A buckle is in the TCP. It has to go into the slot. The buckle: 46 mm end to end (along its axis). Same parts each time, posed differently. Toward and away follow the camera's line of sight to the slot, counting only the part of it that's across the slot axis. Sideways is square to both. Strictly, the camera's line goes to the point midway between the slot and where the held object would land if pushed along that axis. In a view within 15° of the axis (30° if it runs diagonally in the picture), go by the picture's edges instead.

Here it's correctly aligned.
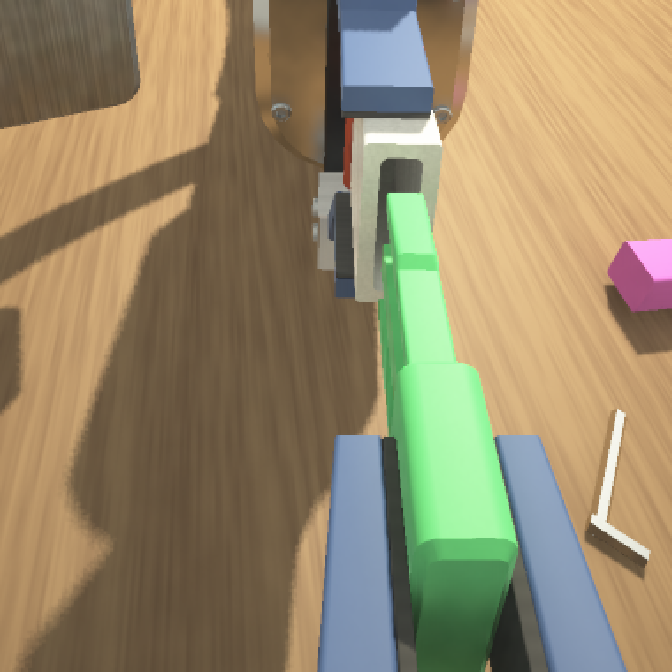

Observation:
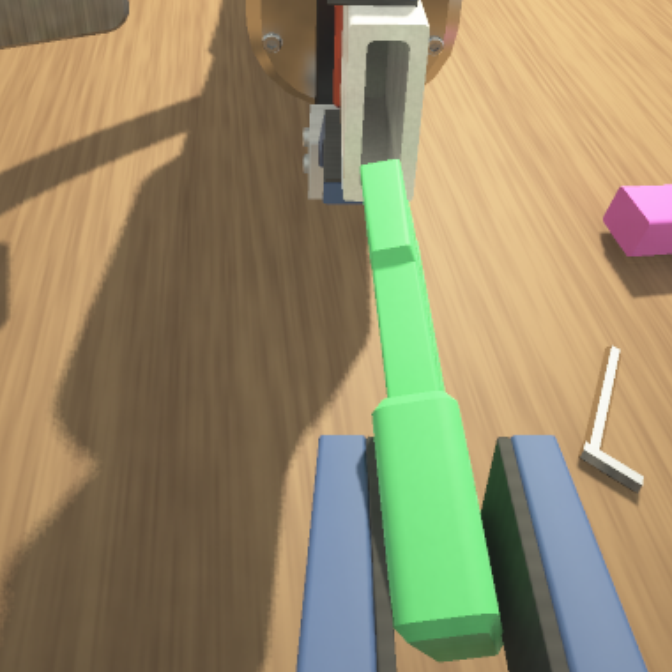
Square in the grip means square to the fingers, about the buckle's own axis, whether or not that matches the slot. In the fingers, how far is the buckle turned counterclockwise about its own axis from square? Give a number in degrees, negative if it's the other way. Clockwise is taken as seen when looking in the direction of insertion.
13
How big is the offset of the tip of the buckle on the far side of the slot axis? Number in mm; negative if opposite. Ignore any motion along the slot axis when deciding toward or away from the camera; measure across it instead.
6.9
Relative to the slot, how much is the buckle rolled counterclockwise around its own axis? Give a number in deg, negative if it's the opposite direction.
14

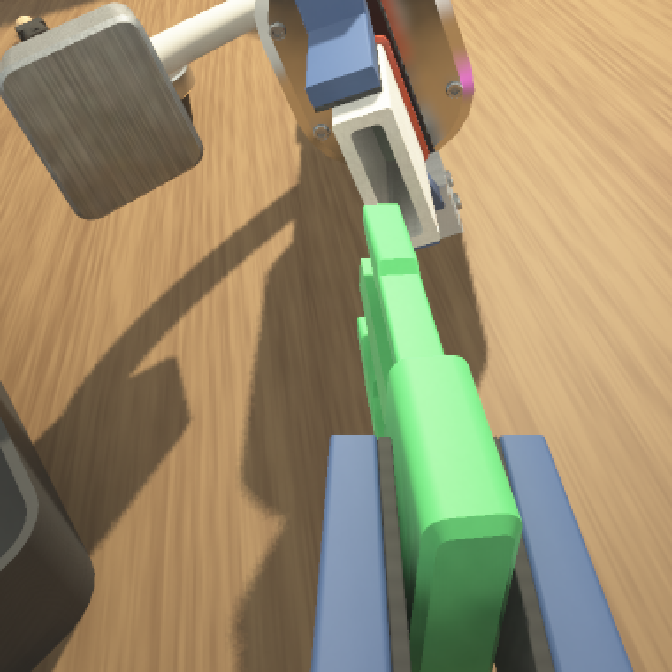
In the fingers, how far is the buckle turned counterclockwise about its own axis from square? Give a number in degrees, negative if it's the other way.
0
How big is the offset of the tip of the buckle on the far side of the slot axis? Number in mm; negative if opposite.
-4.8
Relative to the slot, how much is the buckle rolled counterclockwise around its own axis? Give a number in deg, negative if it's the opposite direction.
-22

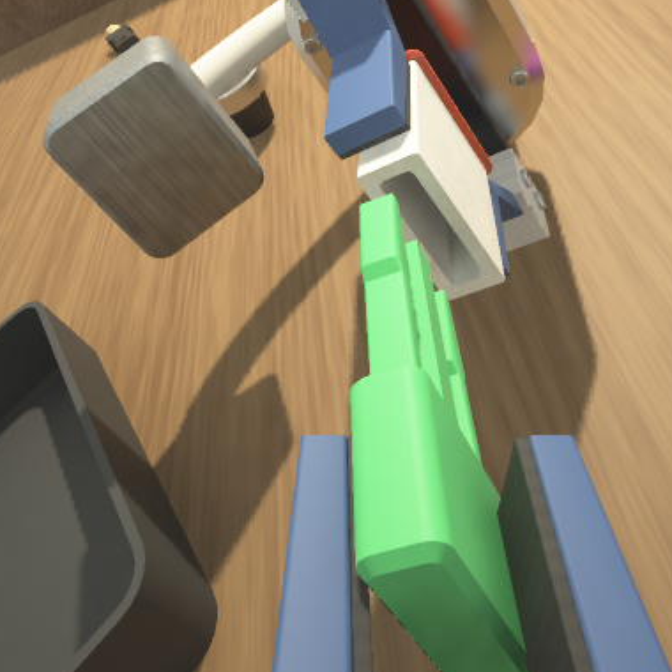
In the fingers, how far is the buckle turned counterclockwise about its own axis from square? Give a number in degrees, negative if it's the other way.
26
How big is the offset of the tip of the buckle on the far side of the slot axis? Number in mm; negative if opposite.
-7.1
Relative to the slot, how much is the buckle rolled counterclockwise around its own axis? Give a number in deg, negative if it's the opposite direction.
-8

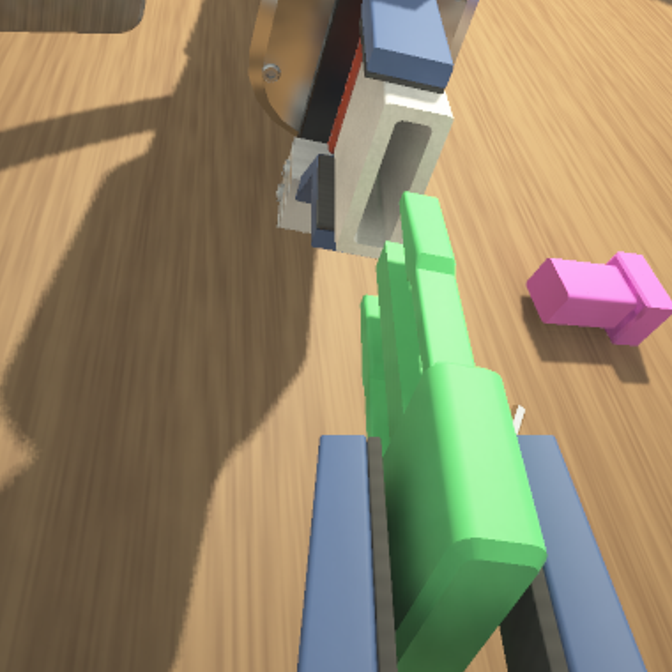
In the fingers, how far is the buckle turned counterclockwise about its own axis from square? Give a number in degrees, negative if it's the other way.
-13
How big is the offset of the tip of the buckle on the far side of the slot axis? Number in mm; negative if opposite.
0.1
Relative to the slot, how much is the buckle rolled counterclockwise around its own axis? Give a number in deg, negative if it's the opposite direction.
0

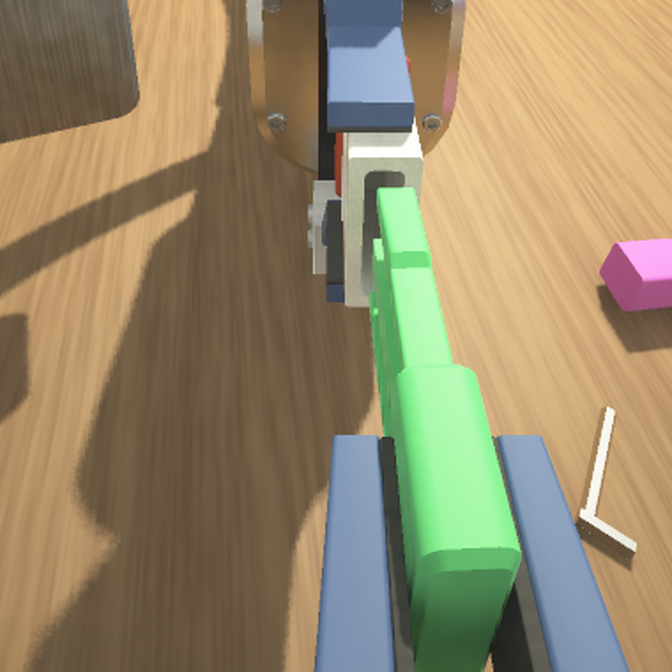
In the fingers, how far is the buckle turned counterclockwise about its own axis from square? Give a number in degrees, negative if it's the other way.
0
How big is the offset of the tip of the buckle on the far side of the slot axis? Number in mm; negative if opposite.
-6.1
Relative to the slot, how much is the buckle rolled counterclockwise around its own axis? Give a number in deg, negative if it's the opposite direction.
-1

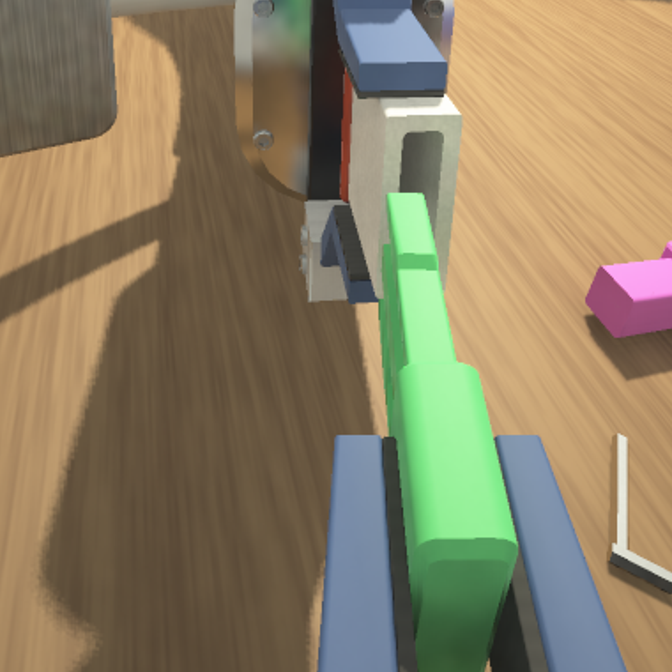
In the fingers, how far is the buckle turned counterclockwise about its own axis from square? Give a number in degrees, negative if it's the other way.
0
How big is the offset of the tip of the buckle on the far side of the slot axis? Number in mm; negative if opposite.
2.6
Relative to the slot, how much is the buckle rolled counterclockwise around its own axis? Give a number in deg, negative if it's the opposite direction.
1

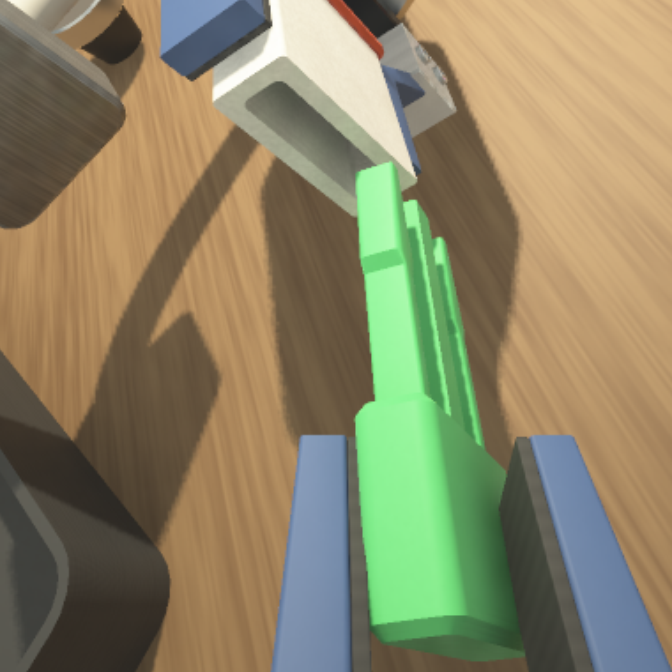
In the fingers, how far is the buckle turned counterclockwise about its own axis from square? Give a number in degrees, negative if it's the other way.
26
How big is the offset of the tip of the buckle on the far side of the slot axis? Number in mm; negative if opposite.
12.1
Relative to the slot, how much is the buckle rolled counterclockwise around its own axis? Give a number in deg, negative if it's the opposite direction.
-10
